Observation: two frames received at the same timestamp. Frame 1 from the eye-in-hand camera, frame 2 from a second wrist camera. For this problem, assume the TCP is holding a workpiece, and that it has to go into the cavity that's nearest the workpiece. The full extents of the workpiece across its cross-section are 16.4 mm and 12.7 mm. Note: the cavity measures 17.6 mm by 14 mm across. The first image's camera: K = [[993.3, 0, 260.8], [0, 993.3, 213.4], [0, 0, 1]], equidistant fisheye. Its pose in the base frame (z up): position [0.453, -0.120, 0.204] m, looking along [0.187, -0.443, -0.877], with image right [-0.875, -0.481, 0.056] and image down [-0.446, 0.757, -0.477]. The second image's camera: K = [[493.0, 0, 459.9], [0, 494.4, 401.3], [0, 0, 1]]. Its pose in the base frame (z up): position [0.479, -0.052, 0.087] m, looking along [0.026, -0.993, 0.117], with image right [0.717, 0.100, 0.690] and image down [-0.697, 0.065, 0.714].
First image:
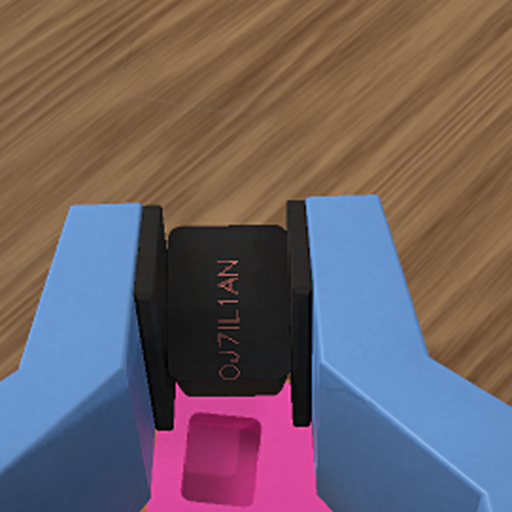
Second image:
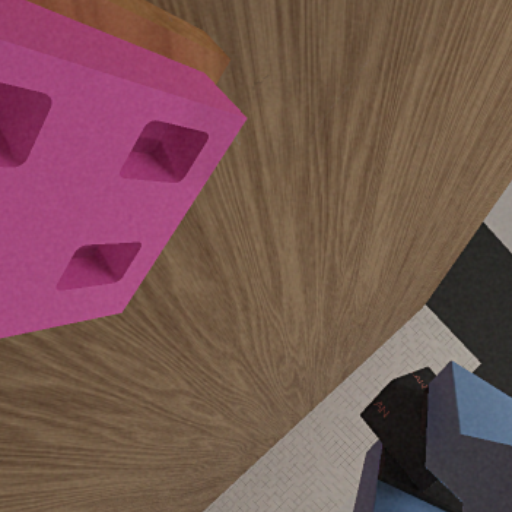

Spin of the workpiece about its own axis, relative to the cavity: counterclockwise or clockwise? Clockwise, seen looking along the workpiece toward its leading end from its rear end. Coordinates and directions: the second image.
Counterclockwise
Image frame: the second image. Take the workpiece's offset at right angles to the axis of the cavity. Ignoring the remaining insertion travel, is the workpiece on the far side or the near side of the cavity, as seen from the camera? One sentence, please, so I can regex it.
It is on the near side.
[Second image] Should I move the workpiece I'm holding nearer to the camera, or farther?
I should move it farther.
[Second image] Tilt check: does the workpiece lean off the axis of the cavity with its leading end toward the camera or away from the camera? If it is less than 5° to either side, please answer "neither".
Away
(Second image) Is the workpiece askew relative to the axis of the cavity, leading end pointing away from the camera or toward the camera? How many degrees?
12° away
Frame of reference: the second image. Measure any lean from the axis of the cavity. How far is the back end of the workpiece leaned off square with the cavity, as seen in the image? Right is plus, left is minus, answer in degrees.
-5°
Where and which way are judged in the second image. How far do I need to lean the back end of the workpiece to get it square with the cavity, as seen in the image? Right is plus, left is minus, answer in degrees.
5°
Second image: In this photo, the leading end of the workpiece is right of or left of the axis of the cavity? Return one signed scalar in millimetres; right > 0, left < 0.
0
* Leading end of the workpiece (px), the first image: [231, 331]
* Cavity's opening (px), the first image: [221, 459]
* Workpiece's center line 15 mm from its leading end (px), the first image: [229, 311]
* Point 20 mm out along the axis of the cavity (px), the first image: [223, 430]
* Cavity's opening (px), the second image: [166, 154]
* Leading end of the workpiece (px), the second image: [395, 390]
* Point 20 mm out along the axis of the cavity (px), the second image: [238, 227]
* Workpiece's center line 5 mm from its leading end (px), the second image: [409, 407]
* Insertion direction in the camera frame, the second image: [-0.69, -0.71, -0.12]
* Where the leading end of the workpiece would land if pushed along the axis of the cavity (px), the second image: [163, 154]
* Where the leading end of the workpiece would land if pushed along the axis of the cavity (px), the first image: [221, 463]
